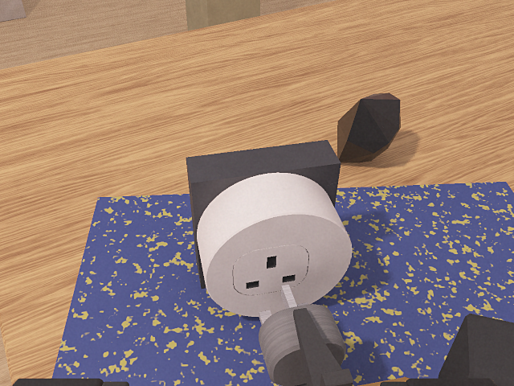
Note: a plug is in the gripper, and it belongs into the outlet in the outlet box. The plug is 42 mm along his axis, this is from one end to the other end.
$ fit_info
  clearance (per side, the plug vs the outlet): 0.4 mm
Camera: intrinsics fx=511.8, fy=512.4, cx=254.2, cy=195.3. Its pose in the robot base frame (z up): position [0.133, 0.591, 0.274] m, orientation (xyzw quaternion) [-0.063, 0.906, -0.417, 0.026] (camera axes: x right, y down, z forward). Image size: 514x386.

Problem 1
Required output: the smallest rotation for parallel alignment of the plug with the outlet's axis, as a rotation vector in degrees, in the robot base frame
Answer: [0, 0, -2]
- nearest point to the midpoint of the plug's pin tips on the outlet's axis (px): (280, 299)
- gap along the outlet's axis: 20.6 mm
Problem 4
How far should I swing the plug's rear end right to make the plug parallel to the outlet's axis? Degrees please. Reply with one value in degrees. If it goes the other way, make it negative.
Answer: -2
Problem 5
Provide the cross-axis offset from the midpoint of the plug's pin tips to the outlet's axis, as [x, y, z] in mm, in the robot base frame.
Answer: [2.0, 0.7, -0.3]
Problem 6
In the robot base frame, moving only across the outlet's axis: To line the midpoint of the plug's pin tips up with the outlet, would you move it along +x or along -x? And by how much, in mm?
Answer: 2.0 mm +x
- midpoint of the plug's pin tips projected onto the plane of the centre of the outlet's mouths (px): (274, 270)
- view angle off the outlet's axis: 51 deg
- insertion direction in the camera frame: [-0.21, -0.64, 0.74]
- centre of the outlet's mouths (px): (271, 271)
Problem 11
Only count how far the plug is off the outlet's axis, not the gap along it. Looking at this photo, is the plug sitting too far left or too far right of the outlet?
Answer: It's sitting too far right.
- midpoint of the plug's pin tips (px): (284, 298)
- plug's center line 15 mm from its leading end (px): (292, 320)
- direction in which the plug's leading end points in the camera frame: [-0.25, -0.63, 0.74]
